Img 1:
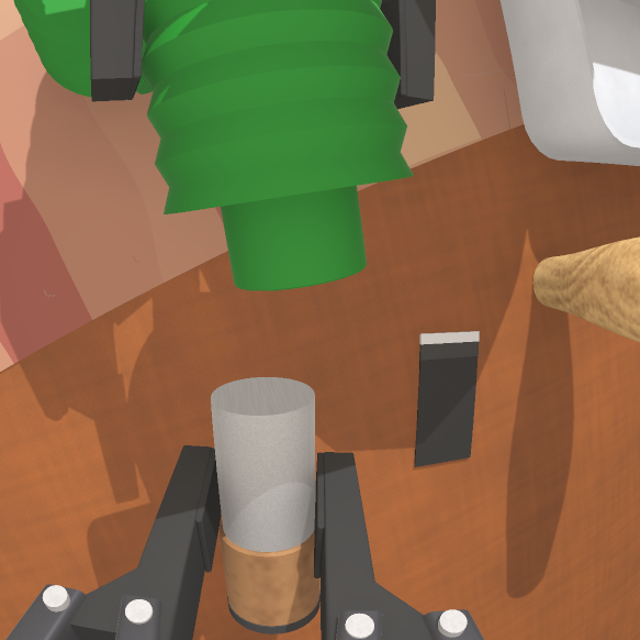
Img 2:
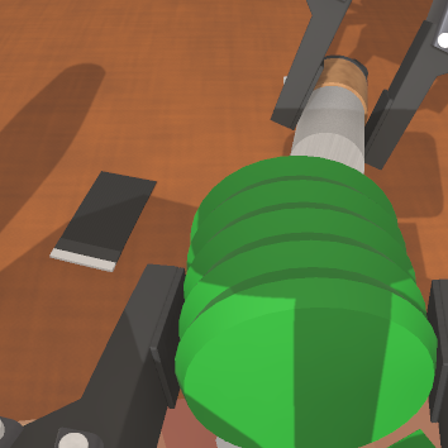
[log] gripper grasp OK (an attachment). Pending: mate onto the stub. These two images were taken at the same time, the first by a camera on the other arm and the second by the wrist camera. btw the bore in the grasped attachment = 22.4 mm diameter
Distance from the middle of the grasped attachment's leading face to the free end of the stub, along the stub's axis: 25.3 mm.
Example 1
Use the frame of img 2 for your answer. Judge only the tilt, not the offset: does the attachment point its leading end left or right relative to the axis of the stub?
Left
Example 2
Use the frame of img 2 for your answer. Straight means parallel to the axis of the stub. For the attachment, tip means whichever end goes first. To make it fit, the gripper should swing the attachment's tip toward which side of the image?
Right
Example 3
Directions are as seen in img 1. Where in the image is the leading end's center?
[300, 273]
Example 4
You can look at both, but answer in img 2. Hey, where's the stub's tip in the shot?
[326, 166]
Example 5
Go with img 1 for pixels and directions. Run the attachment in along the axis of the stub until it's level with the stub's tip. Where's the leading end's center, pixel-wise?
[301, 395]
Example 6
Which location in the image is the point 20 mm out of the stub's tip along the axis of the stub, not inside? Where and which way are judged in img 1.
[259, 300]
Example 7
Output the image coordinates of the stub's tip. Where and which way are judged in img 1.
[262, 394]
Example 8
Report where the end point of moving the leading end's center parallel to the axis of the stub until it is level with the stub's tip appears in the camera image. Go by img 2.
[301, 154]
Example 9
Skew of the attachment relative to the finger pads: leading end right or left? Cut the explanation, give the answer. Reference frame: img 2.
Left
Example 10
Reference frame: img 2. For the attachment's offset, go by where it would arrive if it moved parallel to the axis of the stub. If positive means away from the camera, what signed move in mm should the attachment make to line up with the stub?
+2.8 mm
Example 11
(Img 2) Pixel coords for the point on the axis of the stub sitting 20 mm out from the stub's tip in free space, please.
[322, 206]
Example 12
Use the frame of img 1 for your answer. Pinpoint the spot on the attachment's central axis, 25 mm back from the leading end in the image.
[281, 145]
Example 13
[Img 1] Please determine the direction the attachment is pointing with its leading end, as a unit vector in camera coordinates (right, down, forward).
[0.14, 0.94, 0.31]
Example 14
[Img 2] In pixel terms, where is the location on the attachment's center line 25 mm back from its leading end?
[297, 271]
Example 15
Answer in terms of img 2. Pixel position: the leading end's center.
[291, 204]
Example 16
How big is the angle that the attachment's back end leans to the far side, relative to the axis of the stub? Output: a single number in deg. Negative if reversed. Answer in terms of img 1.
-3
